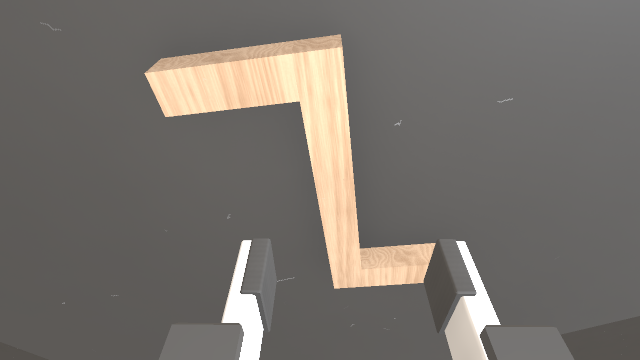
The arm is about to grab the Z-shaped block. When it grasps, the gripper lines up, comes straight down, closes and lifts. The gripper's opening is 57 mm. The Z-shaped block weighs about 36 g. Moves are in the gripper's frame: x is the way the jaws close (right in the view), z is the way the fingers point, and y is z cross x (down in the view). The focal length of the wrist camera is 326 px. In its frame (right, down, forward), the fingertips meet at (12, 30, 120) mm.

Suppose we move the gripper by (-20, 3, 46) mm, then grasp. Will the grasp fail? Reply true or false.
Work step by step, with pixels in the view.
Open fingertips: (245, 186) and (363, 186)
Their height above the table: 4 mm
Way in: clear.
The fingers overlap it by 11 mm from their tips.
Width at the pads: 18 mm
Once gripped, the pads press on it head-on.
Weight: about 36 g
Center of mass: (336, 192), 1 mm horizontally from the middle of where it's gripped
The pads can hold that.
Answer: false

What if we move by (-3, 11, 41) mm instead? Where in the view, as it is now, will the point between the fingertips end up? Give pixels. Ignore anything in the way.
(339, 205)

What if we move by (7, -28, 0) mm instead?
(378, 205)
